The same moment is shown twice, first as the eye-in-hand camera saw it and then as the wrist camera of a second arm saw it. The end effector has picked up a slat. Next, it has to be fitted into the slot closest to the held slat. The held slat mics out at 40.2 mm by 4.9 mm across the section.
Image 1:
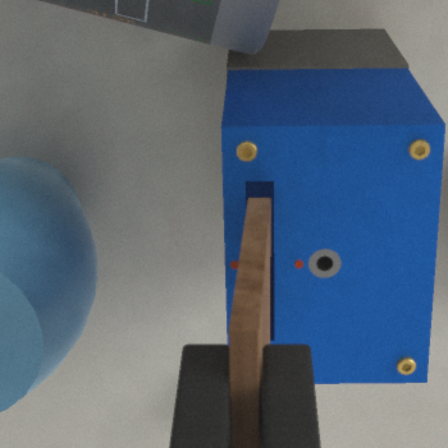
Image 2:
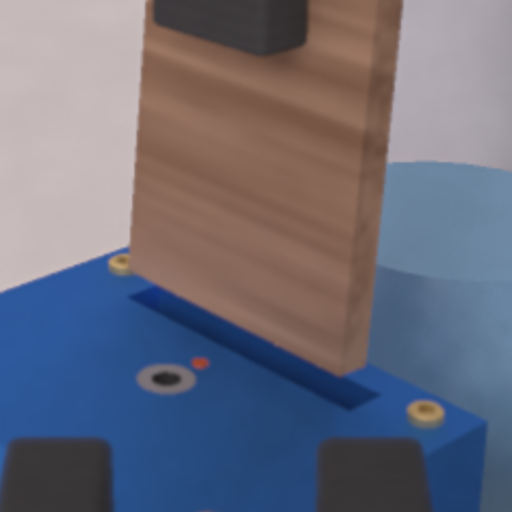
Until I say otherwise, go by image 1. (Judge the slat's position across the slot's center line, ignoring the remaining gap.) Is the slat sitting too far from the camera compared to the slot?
Yes

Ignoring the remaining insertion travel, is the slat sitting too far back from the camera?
Yes.

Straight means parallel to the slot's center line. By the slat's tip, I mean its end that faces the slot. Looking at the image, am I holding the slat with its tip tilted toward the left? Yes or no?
No
